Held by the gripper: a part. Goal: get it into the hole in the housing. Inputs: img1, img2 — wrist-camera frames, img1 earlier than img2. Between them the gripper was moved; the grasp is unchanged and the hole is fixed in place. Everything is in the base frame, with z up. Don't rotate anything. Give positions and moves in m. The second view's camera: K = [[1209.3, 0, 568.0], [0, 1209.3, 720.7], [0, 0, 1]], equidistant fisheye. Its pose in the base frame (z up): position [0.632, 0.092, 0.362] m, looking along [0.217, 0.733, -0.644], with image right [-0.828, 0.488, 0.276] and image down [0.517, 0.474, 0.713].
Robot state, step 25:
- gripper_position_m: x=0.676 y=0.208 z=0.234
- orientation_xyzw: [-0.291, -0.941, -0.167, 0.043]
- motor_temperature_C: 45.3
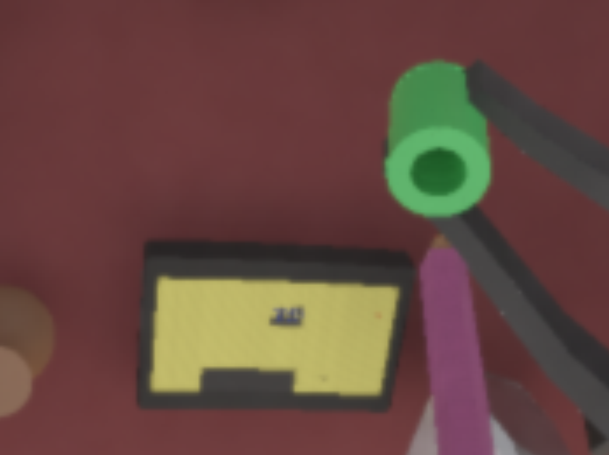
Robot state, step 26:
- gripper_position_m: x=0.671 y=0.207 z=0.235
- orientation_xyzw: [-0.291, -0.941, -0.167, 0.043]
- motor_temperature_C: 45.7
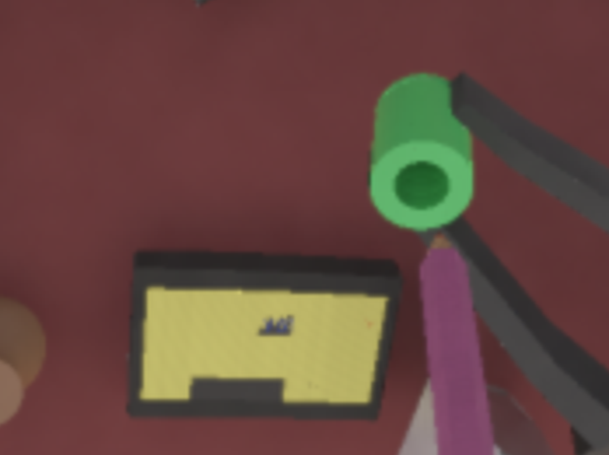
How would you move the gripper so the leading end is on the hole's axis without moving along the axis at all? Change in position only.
x=0.005 y=0.001 z=-0.001
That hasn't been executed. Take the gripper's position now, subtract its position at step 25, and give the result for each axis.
x=-0.005 y=-0.001 z=0.001
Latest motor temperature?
45.7 C
